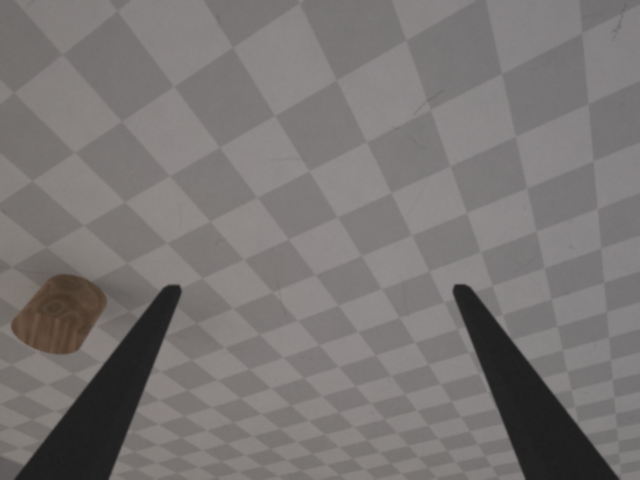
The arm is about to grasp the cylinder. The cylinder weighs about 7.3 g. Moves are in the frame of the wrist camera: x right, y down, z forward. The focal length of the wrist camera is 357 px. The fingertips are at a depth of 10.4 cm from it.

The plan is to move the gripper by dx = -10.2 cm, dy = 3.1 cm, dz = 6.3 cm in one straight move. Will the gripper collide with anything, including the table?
Yes
